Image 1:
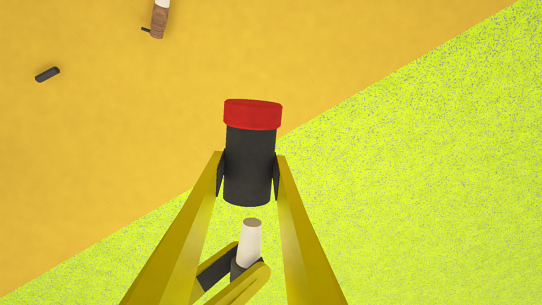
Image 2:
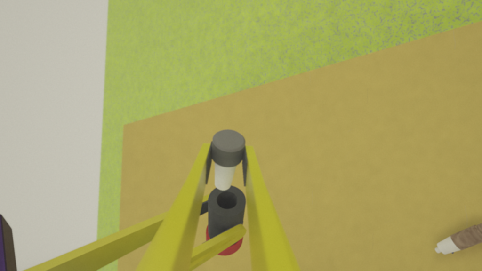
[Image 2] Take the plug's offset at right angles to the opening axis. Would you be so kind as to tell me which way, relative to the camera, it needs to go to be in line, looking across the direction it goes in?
Toward the camera

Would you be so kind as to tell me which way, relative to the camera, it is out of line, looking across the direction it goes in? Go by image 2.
Away from the camera

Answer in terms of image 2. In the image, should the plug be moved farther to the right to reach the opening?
Yes

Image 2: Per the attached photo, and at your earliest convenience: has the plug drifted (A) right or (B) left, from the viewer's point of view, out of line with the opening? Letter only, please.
B

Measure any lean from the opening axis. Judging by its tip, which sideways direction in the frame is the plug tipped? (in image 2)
Left

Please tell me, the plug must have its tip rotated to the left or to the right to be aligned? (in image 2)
To the right.
